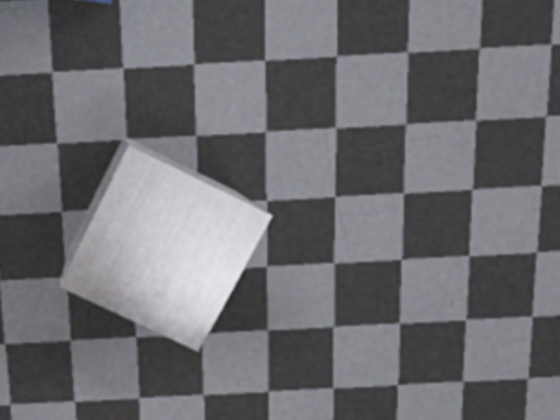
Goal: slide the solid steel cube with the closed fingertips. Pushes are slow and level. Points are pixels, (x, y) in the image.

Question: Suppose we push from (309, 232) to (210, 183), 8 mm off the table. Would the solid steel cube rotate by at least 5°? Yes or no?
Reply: Yes
